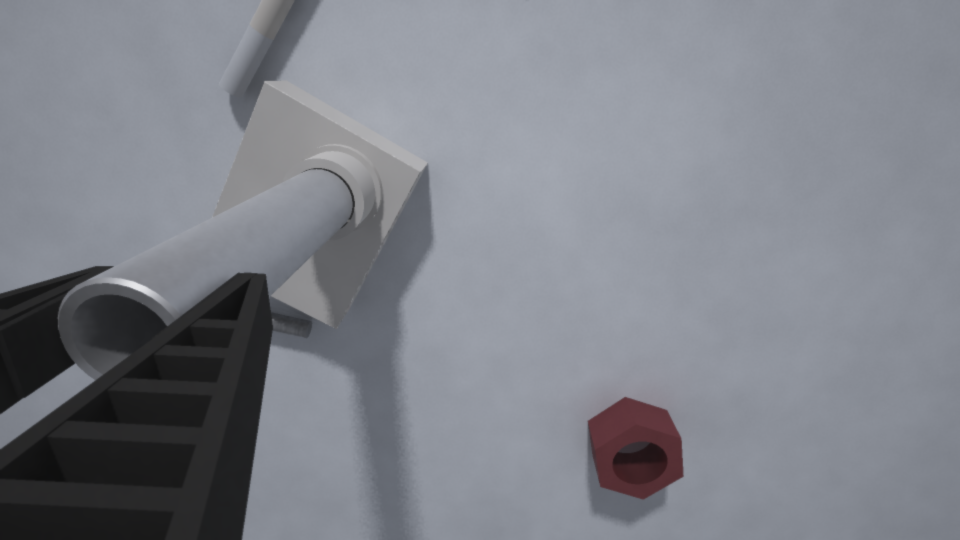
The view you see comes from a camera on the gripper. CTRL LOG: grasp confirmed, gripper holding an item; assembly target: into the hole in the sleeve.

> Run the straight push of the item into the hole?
Yes. It's lined up and straight, so push it straight in.
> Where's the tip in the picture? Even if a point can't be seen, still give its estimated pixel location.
(320, 201)
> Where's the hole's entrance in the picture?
(322, 200)
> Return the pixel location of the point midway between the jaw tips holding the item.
(186, 297)
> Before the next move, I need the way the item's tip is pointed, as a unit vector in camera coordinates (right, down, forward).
[0.03, -0.37, 0.93]
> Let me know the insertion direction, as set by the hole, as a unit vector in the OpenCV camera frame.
[0.03, -0.37, 0.93]
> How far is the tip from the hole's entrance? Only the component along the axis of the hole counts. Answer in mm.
1 mm
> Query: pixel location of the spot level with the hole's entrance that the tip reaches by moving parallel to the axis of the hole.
(321, 200)
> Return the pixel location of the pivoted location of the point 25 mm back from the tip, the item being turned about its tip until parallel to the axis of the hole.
(290, 222)
